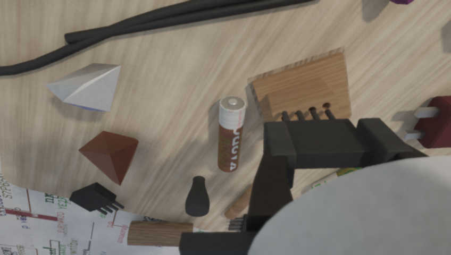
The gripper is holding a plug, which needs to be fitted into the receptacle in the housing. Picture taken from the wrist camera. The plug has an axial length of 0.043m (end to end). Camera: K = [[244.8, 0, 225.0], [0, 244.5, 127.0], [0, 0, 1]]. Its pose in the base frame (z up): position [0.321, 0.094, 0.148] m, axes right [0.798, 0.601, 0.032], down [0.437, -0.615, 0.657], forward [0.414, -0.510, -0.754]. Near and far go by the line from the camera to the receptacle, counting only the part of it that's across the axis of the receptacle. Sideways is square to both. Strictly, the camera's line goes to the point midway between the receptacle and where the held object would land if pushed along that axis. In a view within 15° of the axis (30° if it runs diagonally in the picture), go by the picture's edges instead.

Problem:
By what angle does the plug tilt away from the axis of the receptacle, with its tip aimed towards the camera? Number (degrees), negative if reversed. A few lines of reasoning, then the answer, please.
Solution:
If it were straight, the plug would be seen about 32° from end-on
It's seen about 32° from end-on
Its back end leans 32 - 32 = 0°
Final answer: 0
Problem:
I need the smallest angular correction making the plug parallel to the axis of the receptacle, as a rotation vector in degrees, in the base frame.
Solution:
[0, 0, 0]
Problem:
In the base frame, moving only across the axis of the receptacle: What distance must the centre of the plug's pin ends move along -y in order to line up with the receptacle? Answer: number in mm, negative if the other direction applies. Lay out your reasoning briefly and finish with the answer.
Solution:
Move right ≈ -0.3 mm, along [0.35, 0.93, -0.04]
Move farther from the camera ≈ 2.0 mm, along [0.92, -0.34, 0.17]
y: -0.3 × 0.93 + 2.0 × -0.34 = -1.0 mm
Final answer: 1.0
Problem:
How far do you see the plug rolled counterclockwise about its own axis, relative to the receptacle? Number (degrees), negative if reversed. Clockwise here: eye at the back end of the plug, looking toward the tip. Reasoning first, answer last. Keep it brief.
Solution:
Across its tip, its midline runs from (281, 113) to (329, 111)
Matched to the receptacle, that would run from (282, 119) to (329, 105)
So it's rolled about 17° clockwise
Final answer: -17
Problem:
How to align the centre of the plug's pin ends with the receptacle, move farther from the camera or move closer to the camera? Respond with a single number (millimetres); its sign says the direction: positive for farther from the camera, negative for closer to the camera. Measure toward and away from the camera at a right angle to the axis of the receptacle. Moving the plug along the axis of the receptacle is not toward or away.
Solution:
2.0
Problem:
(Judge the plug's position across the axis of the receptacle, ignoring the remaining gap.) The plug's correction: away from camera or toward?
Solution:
Away from the camera.
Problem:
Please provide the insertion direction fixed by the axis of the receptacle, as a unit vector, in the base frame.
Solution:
[0.14, -0.09, -0.99]
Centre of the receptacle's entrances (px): (305, 112)
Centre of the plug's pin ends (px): (305, 112)
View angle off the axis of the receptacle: 32°
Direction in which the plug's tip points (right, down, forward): [0.03, -0.53, 0.85]
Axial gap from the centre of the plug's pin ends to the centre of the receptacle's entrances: 3.1 mm
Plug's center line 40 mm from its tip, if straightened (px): (329, 156)
